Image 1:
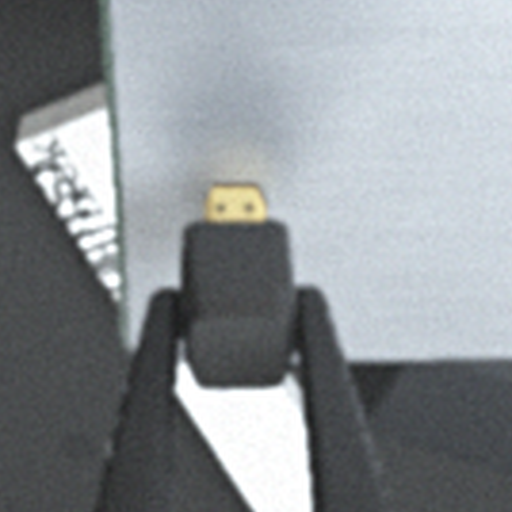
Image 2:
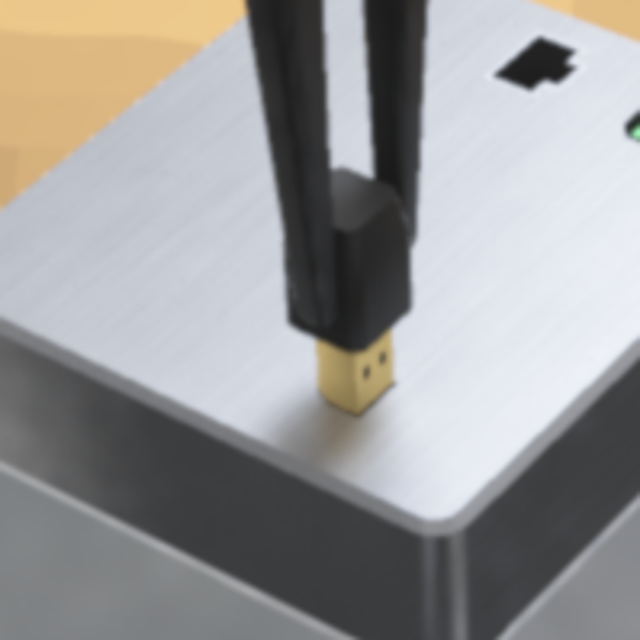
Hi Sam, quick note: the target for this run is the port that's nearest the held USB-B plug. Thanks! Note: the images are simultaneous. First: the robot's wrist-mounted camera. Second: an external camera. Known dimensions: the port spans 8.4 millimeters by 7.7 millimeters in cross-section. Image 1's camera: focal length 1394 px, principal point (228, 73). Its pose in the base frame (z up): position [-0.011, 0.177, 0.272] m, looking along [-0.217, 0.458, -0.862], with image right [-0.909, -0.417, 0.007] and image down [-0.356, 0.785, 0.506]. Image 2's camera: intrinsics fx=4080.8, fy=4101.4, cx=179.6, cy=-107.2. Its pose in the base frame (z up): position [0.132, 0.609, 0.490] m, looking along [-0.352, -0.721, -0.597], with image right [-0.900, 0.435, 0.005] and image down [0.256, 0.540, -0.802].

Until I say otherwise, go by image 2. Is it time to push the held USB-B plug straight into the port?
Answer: Yes. It's lined up and straight, so push it straight in.
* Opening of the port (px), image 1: (236, 209)
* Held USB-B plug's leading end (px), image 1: (234, 210)
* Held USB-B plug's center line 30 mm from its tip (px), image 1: (238, 350)
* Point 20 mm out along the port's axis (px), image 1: (237, 297)
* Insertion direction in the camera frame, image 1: [-0.01, -0.43, 0.90]
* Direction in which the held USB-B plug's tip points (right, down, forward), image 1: [-0.01, -0.43, 0.90]
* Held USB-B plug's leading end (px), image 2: (353, 388)
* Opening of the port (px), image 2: (354, 389)
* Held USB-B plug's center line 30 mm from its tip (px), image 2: (344, 203)
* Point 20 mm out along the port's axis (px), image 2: (348, 267)
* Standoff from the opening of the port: 0.2 mm
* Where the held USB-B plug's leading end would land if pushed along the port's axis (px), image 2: (353, 389)
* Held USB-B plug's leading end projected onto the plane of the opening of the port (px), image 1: (234, 209)

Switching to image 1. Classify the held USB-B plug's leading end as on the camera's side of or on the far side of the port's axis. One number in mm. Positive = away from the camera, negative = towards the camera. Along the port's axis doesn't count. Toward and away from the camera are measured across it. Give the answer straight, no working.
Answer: -0.1
